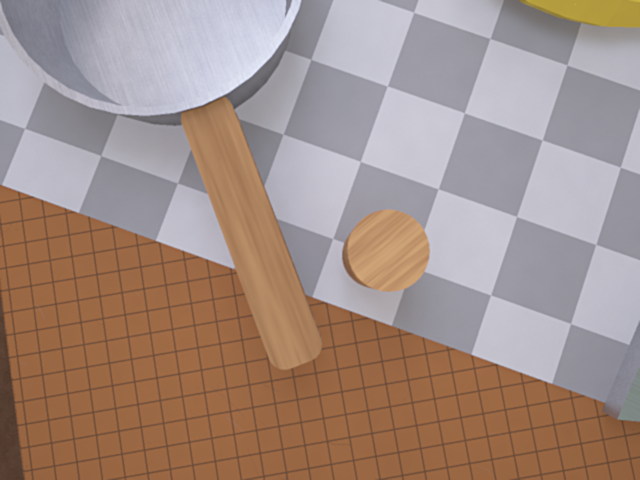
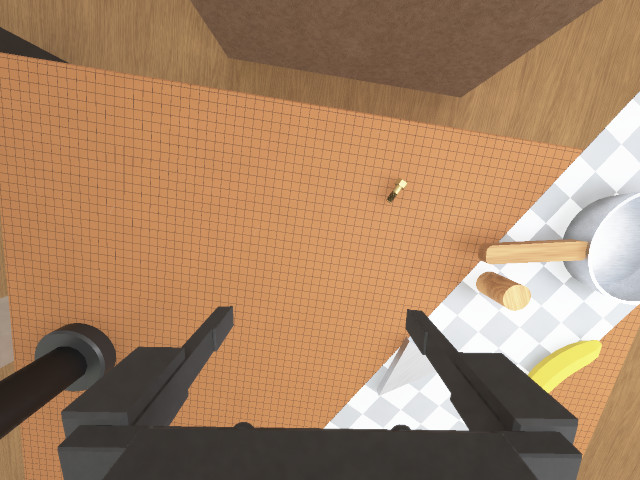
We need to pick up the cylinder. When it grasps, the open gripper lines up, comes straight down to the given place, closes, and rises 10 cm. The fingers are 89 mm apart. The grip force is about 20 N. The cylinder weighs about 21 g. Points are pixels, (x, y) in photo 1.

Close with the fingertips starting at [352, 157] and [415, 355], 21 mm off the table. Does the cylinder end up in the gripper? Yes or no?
Yes
